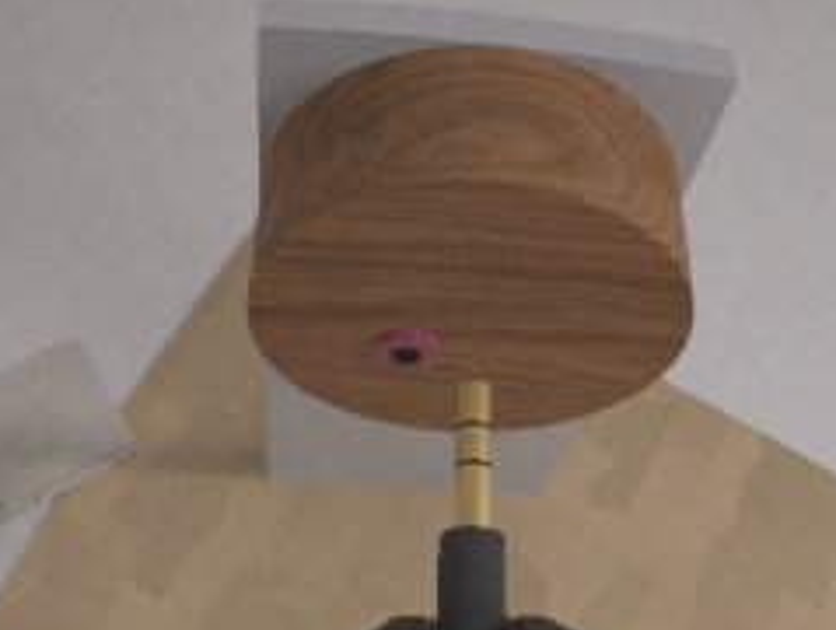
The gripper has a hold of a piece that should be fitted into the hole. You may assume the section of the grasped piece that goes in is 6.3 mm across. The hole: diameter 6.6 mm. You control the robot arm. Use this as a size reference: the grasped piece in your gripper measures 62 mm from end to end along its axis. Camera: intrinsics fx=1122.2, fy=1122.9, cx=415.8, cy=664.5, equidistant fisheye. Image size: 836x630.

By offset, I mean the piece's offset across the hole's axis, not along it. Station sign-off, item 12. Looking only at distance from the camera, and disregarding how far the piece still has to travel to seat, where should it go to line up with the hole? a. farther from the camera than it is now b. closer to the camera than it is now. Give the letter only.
a
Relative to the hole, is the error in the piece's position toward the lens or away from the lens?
Toward the lens
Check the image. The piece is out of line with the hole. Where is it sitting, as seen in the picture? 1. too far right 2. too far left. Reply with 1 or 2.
1
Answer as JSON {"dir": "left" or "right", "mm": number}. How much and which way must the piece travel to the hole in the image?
{"dir": "left", "mm": 13.2}
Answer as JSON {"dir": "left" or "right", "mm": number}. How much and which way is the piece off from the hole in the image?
{"dir": "right", "mm": 13.2}
